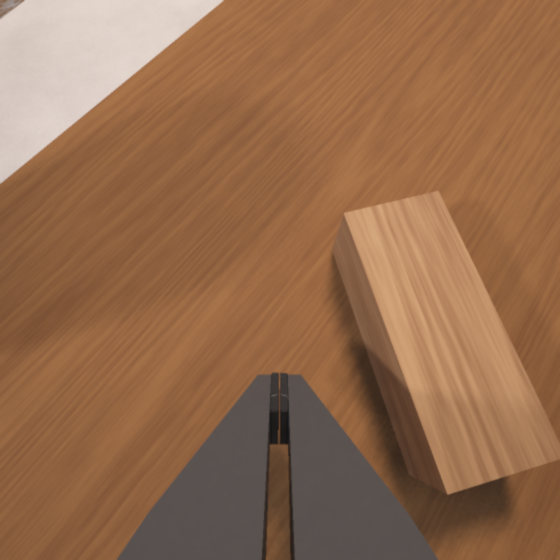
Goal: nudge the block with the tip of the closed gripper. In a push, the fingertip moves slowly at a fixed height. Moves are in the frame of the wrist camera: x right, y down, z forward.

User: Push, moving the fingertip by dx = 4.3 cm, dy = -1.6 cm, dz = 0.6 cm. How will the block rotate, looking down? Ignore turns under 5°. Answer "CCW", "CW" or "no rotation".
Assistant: no rotation
